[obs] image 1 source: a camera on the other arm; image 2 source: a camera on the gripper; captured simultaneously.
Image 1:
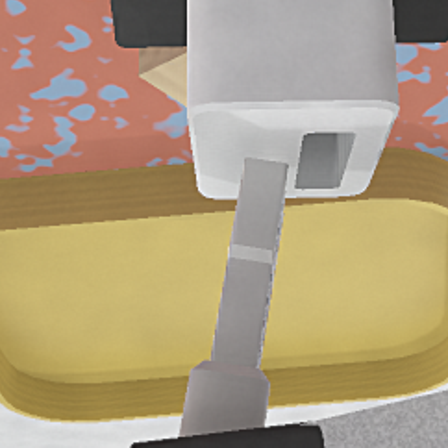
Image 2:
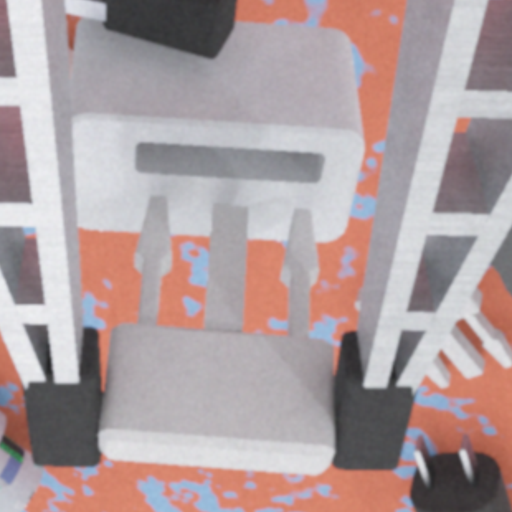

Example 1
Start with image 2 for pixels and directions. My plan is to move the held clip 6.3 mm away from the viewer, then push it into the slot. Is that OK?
No. That move goes the wrong way. Tilt the held clip's back end 3.7 degrees to the right and 10.1 degrees toward the viewer, pivoting on its leading end. Shift the held clip 6.3 mm toward the viewer. Then guide it straight in.
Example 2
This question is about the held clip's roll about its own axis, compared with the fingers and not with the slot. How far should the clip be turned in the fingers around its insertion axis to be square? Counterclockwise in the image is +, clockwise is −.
1.7°
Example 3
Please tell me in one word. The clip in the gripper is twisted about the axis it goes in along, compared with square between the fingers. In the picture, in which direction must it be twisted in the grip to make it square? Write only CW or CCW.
CCW
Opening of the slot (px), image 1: (322, 163)
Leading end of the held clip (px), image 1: (265, 189)
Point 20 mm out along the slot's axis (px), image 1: (330, 354)
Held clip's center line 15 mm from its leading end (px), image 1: (242, 330)
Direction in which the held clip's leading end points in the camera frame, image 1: [0.15, -0.89, 0.42]
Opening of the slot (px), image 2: (229, 163)
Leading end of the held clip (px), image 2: (229, 212)
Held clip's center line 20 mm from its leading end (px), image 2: (222, 339)
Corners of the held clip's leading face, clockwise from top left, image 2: (149, 195), (311, 209), (307, 228), (149, 215)
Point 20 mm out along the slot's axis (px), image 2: (232, 272)
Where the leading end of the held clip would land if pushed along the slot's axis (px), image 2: (229, 198)
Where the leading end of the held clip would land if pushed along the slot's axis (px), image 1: (265, 165)
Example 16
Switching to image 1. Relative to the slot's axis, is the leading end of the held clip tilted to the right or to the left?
Right
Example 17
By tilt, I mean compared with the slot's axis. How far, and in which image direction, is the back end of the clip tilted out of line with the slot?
10.3° to the left
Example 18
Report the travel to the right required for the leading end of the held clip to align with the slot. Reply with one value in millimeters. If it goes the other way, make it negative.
6.3
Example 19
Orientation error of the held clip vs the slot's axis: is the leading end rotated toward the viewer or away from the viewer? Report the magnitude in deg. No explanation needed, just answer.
3.1 degrees away
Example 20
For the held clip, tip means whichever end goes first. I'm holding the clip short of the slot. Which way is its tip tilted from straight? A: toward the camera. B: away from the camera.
B
